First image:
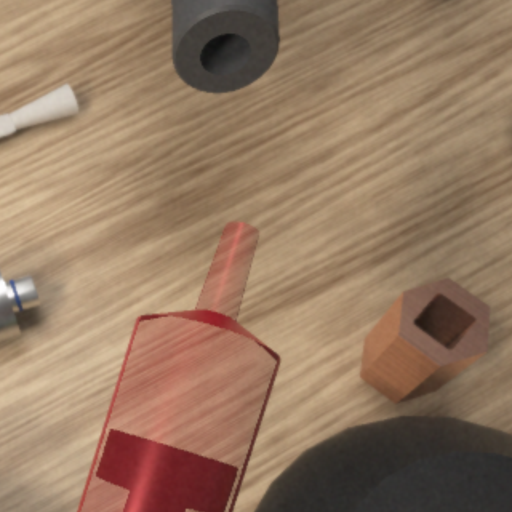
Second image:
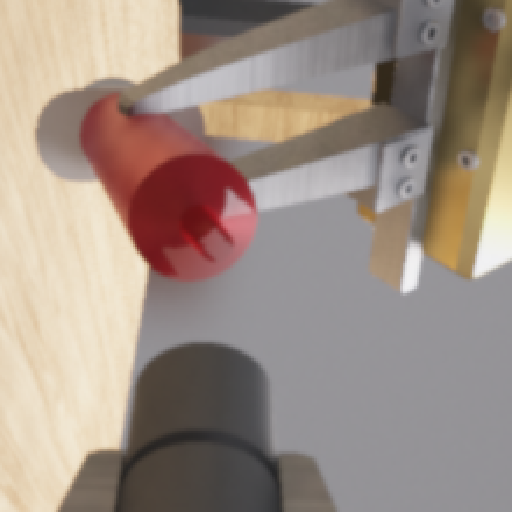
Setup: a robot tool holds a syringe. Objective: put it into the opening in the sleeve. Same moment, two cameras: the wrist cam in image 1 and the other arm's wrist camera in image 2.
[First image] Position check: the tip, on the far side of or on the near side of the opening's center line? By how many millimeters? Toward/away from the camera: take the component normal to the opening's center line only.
1 mm to the near side
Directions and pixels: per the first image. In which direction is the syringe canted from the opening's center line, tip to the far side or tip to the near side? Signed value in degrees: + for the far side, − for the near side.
-10
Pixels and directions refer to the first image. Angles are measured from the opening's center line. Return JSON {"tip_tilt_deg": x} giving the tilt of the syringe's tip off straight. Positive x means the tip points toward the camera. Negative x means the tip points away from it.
{"tip_tilt_deg": 10}
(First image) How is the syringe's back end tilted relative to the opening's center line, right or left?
Left
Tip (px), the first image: (242, 229)
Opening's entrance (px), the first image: (225, 55)
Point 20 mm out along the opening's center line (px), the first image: (229, 194)
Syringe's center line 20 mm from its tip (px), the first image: (192, 389)
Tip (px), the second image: (217, 245)
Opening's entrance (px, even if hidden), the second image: (203, 394)
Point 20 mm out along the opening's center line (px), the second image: (207, 277)
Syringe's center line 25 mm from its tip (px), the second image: (178, 199)
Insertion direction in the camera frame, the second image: [0.02, 0.46, -0.89]
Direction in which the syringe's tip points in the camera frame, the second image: [0.26, 0.19, -0.95]
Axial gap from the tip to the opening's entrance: 25 mm
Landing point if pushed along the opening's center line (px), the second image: (213, 385)
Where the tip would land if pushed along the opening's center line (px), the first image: (235, 48)
